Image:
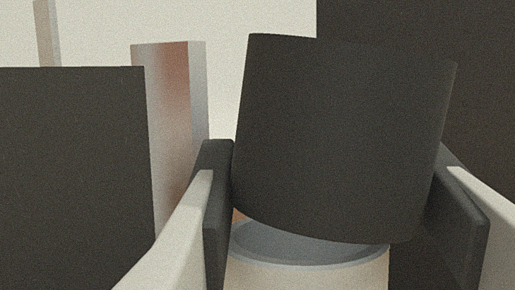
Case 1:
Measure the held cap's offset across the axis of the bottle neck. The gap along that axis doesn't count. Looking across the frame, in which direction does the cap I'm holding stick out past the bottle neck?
To the right.

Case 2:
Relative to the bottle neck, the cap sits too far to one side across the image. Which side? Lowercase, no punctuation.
right

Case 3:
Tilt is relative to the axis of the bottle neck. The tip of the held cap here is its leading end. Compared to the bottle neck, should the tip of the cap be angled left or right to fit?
Right.

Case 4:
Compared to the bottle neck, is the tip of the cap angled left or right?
Left.

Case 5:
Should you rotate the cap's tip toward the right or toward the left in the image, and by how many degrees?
Toward the right, 9°
